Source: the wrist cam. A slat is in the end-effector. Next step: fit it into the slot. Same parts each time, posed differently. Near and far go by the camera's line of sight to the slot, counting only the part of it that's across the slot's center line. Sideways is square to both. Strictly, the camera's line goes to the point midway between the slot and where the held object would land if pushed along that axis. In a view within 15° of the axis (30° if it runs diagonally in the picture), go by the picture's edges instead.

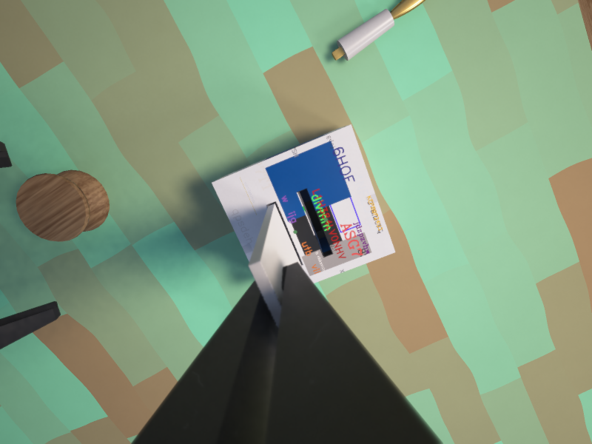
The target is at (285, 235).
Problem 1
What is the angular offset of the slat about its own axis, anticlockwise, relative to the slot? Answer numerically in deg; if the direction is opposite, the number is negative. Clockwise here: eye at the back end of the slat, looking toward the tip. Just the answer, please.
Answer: 0
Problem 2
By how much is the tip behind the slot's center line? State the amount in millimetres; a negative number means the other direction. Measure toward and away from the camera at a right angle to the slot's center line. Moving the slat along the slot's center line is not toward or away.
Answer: 0.0
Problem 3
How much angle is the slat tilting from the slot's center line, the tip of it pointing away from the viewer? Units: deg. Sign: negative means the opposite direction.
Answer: 0
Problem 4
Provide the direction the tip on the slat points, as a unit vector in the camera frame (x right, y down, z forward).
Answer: [-0.02, -0.25, 0.97]

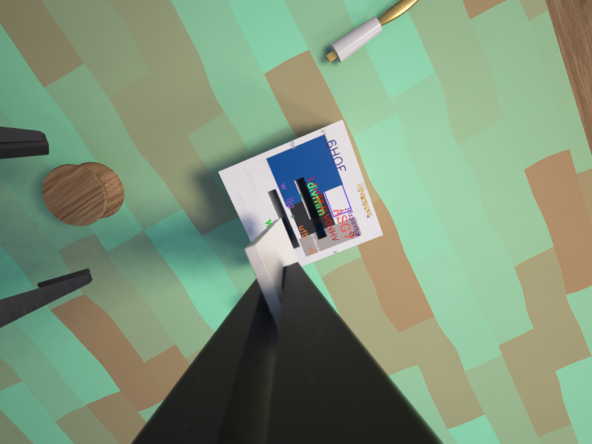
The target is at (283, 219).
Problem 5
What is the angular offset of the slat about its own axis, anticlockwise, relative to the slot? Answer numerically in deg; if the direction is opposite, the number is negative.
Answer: 0
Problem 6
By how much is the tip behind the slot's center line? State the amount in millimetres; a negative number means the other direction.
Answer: 11.2
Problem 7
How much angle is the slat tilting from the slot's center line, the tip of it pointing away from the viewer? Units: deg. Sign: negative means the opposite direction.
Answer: 8
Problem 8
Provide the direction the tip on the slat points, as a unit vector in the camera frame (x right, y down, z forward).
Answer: [0.04, -0.10, 0.99]

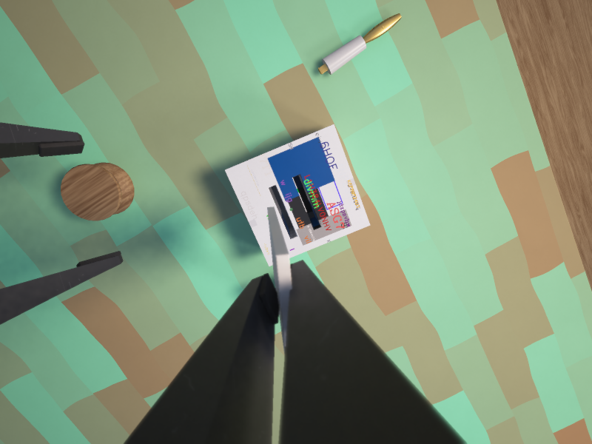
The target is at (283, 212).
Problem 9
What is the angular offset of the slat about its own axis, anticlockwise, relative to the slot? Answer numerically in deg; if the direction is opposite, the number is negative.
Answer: -18
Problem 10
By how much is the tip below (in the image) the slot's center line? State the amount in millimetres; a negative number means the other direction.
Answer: 5.7
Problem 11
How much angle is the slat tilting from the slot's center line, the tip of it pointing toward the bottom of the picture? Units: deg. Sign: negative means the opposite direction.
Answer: 1
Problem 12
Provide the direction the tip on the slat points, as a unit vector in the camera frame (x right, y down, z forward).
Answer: [-0.12, -0.21, 0.97]

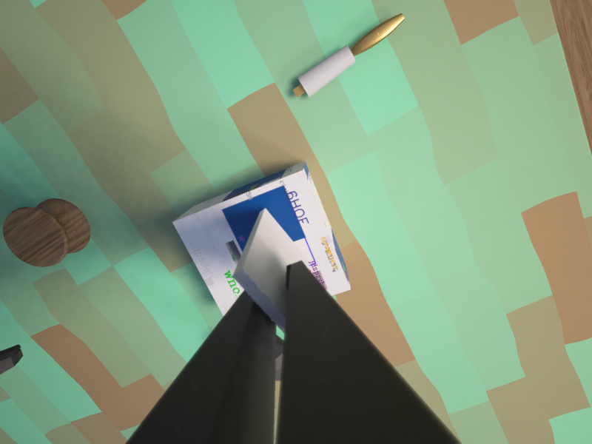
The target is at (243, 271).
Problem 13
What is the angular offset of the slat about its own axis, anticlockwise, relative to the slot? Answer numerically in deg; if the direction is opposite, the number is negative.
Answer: 16
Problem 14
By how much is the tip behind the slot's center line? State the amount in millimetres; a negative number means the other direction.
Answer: -27.9
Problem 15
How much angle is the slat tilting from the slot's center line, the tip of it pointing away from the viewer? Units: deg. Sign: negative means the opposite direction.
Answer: 5
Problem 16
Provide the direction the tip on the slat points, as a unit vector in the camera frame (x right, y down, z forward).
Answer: [-0.02, -0.25, 0.97]

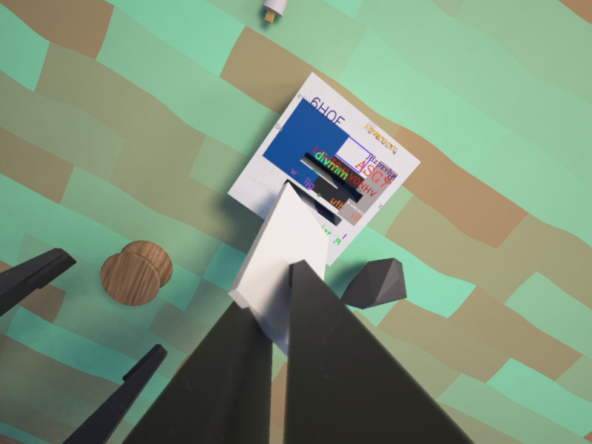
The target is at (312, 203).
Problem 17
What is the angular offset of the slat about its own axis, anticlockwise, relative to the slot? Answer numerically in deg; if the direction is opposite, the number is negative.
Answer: -18
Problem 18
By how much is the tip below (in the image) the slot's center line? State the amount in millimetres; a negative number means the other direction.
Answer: 1.5
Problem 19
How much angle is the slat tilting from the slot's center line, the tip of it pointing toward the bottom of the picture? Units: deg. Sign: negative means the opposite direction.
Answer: -10
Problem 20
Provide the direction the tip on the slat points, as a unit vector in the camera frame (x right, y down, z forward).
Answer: [0.15, -0.46, 0.87]

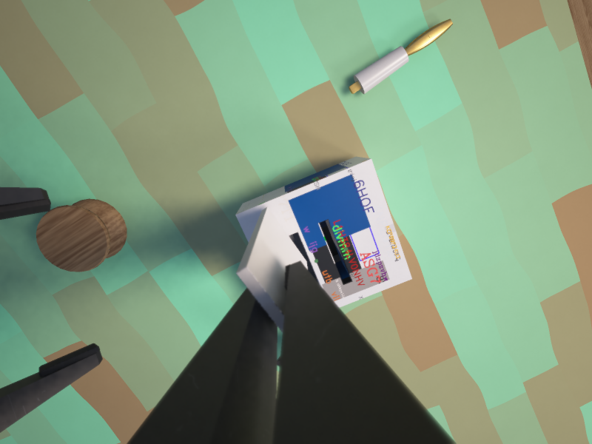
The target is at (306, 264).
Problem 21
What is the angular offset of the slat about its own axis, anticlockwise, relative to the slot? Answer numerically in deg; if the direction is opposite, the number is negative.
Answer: 12
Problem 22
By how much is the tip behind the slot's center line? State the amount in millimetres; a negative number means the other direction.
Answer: -17.8
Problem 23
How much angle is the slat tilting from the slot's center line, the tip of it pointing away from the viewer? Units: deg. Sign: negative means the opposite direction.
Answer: 0
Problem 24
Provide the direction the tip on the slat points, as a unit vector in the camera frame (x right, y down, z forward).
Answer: [-0.02, -0.25, 0.97]

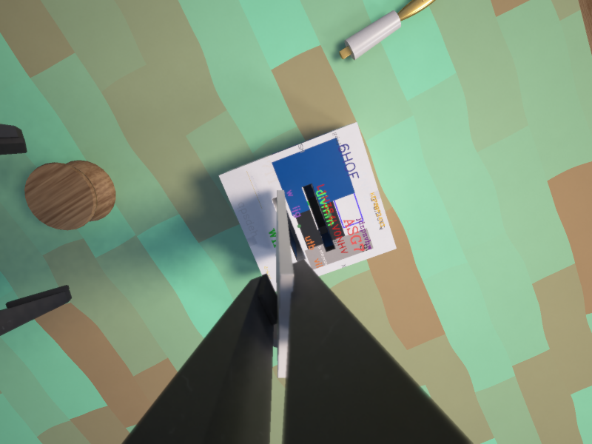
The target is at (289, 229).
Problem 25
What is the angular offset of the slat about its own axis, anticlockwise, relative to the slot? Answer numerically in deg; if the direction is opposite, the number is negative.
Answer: -23
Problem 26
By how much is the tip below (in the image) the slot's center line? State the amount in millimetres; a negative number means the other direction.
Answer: -4.7
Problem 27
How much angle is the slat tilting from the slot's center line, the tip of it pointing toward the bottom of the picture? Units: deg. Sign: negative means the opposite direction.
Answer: -7
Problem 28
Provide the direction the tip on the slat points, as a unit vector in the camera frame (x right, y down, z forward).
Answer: [-0.07, -0.37, 0.93]

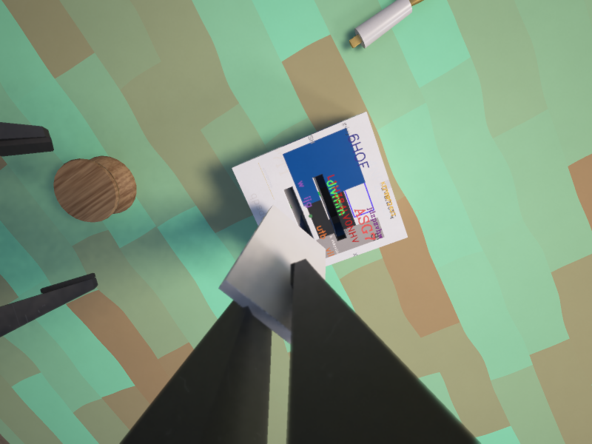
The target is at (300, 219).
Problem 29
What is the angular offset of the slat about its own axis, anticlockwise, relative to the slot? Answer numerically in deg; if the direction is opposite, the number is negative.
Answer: 27
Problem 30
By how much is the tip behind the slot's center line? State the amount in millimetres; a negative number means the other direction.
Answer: 2.4
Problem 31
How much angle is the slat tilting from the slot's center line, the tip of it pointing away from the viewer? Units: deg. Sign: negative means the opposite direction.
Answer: -2
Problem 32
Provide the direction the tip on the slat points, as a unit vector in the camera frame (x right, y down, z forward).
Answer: [0.09, -0.31, 0.95]
